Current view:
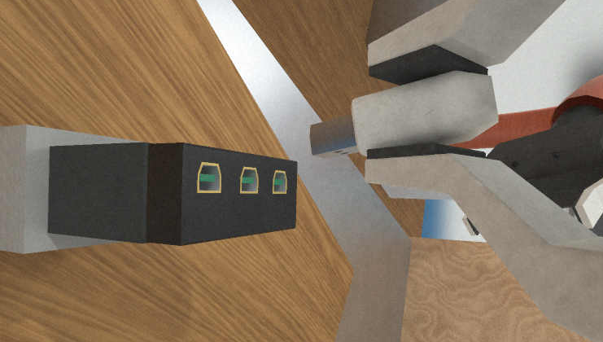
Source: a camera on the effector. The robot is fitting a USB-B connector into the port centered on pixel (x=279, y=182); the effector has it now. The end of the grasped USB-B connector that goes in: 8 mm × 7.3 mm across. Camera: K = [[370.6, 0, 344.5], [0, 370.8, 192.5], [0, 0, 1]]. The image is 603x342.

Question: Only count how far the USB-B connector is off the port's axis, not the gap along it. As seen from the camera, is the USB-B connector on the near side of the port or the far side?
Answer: near
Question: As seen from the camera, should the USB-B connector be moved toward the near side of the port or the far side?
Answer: far
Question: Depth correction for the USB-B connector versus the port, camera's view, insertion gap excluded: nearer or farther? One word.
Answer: farther
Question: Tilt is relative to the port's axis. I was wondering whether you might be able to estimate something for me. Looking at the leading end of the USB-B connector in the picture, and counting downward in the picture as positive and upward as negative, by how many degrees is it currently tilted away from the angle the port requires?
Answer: +10°
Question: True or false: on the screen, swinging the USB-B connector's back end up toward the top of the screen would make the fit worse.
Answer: True
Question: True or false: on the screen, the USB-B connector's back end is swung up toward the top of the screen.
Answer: True
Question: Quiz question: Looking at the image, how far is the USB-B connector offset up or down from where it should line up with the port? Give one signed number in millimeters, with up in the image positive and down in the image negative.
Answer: +11.9 mm
